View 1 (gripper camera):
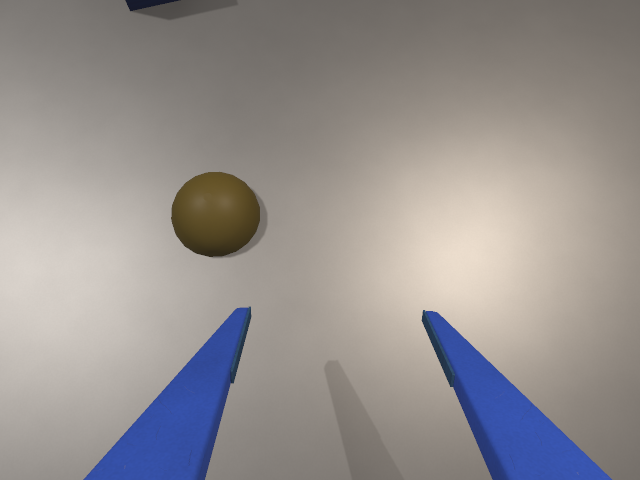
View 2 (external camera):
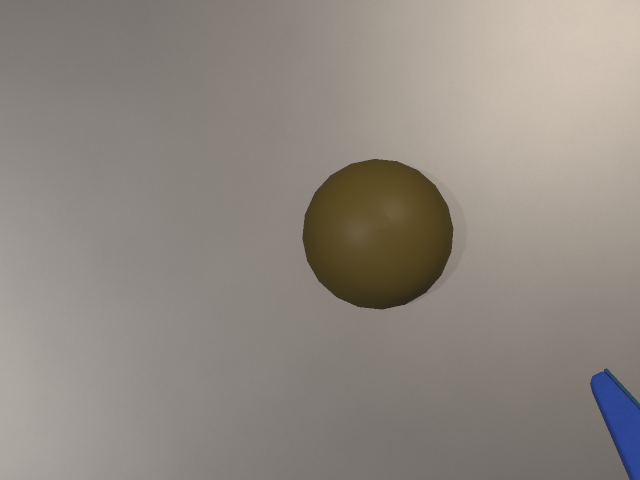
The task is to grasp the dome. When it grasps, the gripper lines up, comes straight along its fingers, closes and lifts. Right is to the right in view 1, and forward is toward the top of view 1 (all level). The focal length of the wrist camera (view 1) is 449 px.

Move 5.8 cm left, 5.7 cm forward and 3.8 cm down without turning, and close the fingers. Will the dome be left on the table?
Yes.

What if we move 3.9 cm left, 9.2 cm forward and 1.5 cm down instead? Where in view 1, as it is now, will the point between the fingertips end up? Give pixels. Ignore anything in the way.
(249, 125)

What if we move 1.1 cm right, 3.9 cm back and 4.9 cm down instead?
(356, 420)

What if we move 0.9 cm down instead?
(335, 317)

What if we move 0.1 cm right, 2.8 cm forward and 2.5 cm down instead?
(334, 262)
